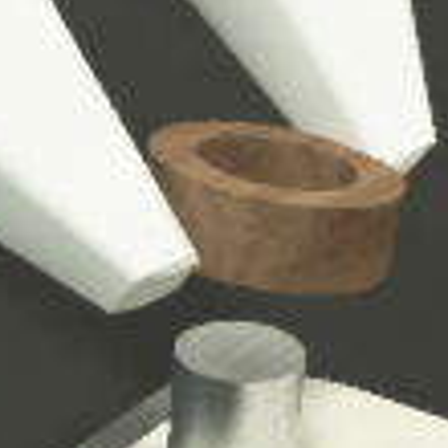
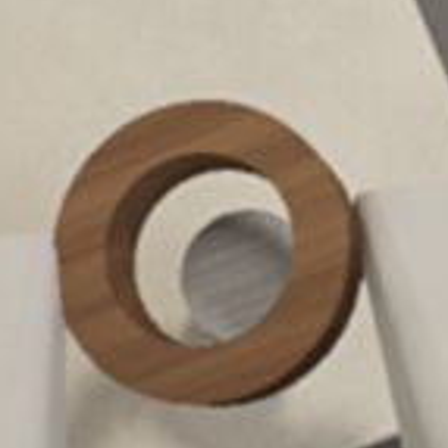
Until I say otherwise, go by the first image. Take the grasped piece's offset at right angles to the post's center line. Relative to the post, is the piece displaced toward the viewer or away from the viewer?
Away from the viewer
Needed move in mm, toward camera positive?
1 mm
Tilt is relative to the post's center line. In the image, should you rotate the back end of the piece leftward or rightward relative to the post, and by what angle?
Leftward, 5.8°
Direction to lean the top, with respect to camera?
Toward the camera.
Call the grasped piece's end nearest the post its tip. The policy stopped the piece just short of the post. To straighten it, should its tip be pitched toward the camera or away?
Its tip should be pitched away from the camera.
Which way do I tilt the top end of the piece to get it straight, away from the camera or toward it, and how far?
Toward the camera, 7.9 degrees
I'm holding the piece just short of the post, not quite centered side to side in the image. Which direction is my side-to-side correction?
Leftward.
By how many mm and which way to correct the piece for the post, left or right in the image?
1 mm left
